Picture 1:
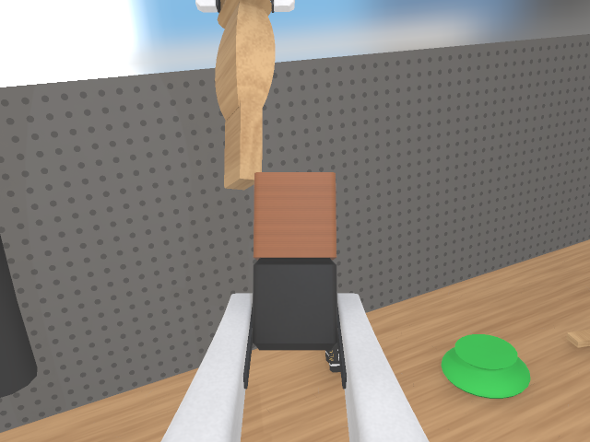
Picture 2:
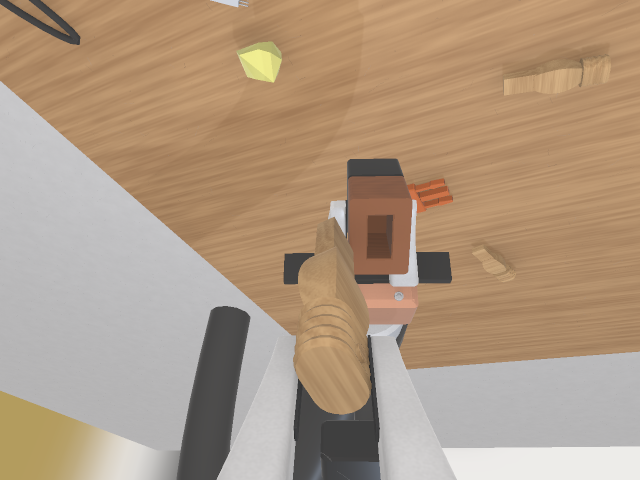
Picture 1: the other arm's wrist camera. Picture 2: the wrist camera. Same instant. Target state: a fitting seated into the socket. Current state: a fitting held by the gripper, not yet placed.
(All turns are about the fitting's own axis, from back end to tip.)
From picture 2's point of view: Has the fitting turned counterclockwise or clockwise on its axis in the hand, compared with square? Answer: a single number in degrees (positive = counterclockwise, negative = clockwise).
+26

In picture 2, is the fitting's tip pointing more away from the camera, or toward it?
Away
